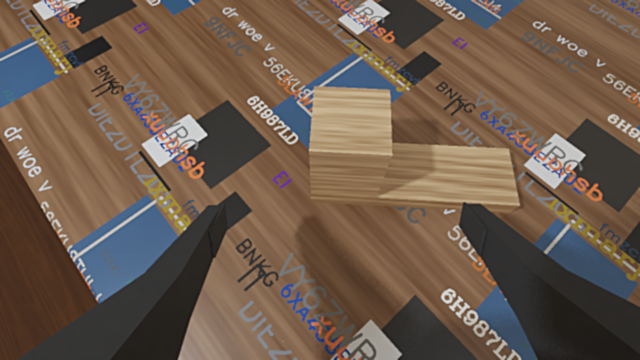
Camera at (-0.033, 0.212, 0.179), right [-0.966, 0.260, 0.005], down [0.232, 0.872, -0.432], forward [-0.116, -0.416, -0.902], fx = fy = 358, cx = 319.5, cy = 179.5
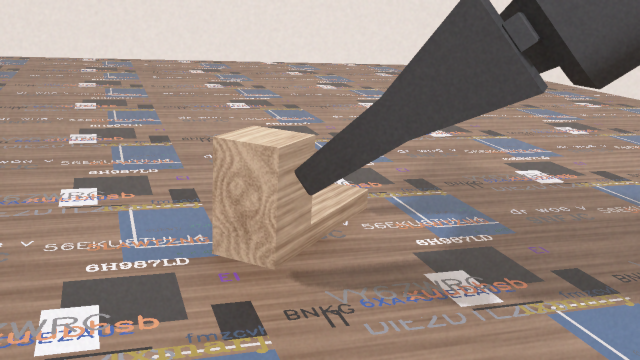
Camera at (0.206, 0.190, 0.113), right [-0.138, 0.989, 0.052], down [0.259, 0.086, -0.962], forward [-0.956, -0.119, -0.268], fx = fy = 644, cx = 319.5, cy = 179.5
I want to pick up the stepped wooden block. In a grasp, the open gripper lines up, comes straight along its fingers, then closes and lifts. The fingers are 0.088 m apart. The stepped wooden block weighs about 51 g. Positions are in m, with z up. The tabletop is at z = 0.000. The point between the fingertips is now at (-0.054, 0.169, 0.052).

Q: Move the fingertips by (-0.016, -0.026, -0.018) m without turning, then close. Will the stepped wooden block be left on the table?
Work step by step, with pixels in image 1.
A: Open fingertips: (262, 167) and (454, 166)
Their height above the table: 0.034 m
Way in: clear.
The fingers overlap it by 0.011 m from their tips.
Width at the pads: 0.032 m
Once gripped, the pads press on it head-on.
Weight: about 51 g
Center of mass: (377, 159)
The pads can hold that.
Answer: No
